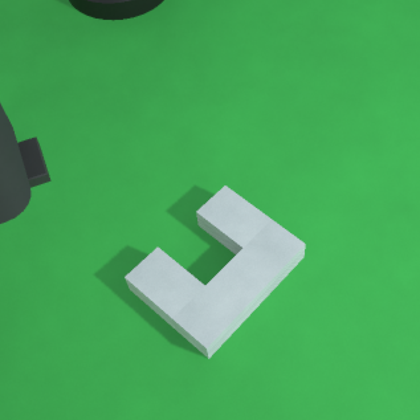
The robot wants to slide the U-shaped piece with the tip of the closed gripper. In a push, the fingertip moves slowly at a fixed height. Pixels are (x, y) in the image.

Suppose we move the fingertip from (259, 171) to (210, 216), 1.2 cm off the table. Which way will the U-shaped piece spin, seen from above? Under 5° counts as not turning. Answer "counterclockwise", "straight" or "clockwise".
counterclockwise
